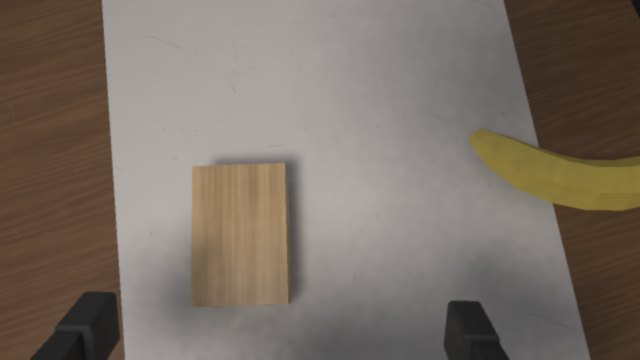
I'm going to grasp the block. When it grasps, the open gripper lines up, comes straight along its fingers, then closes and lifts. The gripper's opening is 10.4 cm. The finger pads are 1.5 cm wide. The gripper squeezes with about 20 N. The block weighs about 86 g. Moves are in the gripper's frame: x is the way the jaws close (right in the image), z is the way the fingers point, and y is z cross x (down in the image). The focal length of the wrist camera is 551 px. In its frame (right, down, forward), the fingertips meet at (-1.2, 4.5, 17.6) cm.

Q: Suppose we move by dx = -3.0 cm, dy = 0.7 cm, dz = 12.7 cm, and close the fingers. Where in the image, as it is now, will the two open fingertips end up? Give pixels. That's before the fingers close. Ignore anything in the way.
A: (146, 202) and (338, 207)

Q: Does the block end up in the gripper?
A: Yes.

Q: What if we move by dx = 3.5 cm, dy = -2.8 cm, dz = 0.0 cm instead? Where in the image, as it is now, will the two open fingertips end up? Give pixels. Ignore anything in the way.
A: (227, 239) and (568, 247)

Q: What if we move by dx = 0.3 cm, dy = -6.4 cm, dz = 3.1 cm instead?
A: (145, 101) and (453, 110)
